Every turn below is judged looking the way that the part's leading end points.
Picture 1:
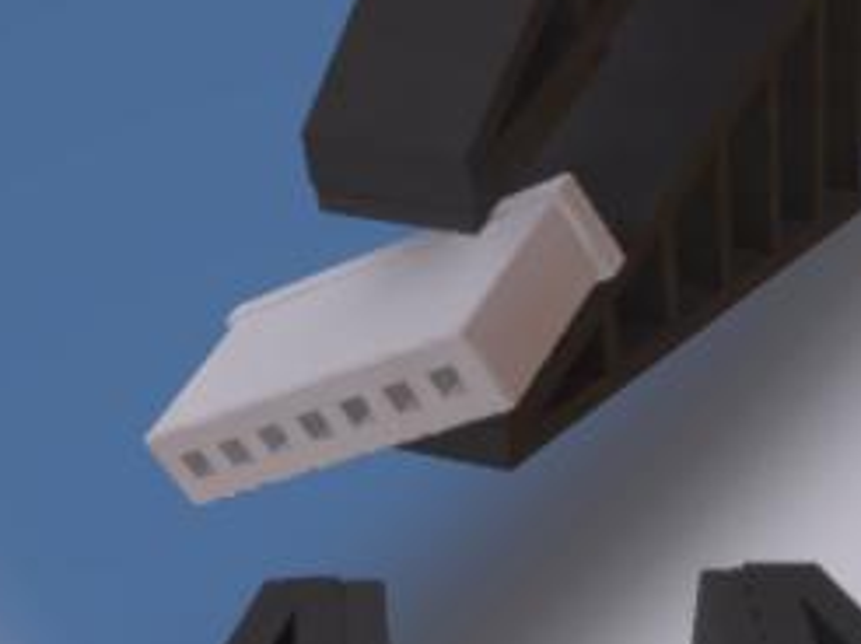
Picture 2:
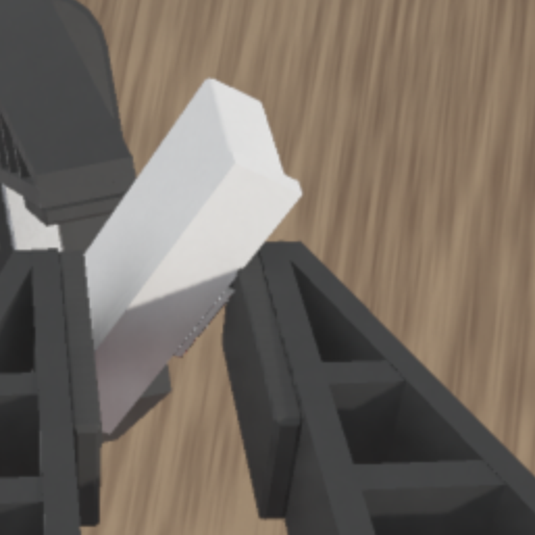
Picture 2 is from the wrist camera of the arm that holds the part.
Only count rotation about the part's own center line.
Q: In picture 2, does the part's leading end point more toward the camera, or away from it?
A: away
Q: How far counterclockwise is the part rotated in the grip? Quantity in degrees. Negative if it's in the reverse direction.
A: -29
